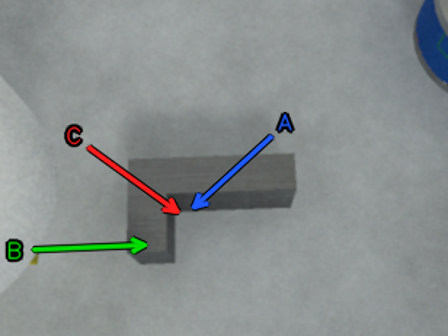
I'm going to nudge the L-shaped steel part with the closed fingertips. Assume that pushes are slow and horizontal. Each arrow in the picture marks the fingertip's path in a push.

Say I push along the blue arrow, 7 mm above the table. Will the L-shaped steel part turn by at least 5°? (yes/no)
yes
